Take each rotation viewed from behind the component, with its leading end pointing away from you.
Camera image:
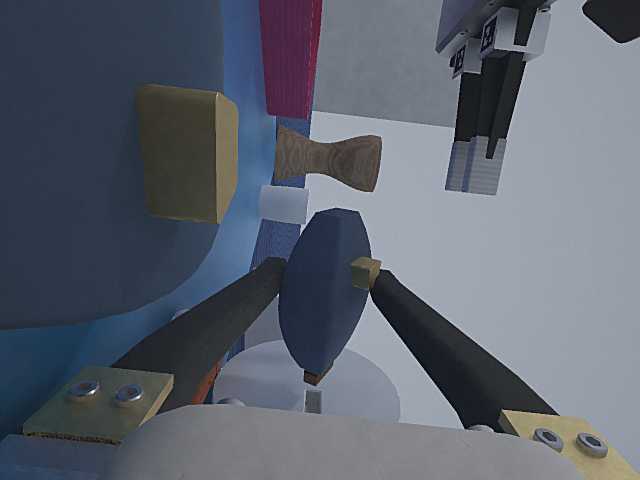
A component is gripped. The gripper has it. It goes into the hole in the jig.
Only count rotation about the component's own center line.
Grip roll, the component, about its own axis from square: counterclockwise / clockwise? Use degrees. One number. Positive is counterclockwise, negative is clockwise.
-25
